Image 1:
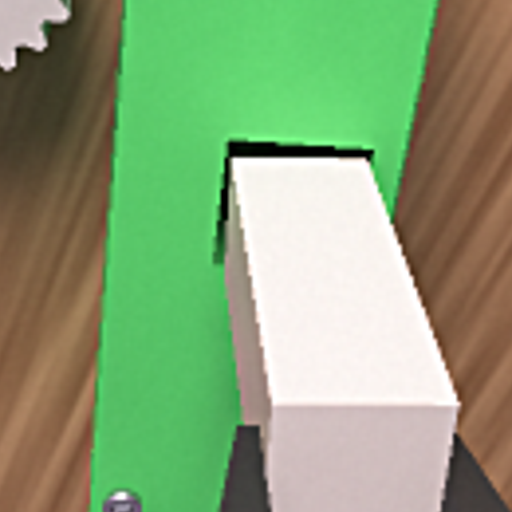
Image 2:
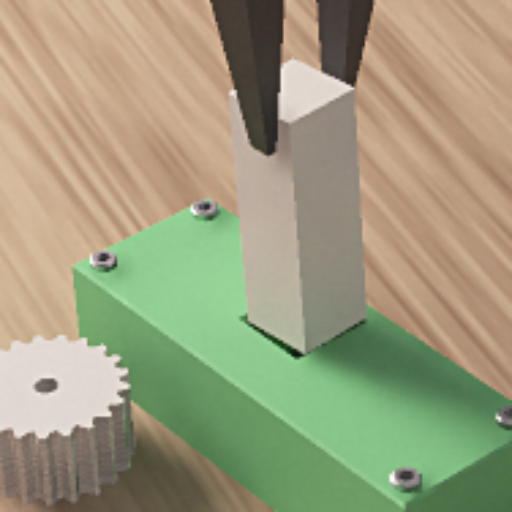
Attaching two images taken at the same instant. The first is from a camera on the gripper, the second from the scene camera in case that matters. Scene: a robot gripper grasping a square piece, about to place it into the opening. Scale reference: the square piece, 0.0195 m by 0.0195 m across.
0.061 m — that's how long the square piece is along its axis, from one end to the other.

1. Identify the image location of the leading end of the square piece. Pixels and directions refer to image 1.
(293, 218)

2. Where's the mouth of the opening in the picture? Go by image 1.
(290, 209)

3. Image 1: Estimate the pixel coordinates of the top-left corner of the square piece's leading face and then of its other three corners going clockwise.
(231, 156), (366, 158), (352, 276), (224, 275)

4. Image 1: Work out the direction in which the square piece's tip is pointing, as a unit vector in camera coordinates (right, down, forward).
[-0.03, -0.52, 0.85]

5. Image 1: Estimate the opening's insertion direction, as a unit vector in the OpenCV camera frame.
[-0.03, -0.56, 0.83]

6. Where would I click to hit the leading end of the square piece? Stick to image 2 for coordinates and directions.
(307, 319)

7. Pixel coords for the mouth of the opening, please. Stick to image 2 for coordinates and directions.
(302, 319)

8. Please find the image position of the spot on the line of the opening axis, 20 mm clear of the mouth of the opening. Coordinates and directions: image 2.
(299, 249)

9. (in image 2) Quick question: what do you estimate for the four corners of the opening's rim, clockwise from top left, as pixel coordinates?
(238, 318), (307, 281), (367, 321), (296, 359)

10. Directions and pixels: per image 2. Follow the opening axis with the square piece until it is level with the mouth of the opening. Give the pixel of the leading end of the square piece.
(307, 321)

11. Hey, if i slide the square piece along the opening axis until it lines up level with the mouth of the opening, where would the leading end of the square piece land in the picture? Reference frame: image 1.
(293, 216)

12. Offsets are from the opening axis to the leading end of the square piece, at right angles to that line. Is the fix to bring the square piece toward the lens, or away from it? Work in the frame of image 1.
Toward the lens, 1 mm.

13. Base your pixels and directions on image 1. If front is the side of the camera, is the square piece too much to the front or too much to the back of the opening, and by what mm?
Too much to the back, 1 mm.

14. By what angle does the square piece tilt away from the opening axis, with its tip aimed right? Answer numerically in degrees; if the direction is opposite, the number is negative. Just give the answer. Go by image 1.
-1

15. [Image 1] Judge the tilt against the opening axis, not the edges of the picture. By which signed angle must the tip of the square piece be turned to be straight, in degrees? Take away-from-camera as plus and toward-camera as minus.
-2°

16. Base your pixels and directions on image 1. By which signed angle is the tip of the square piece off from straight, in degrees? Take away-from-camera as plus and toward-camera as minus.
+2°
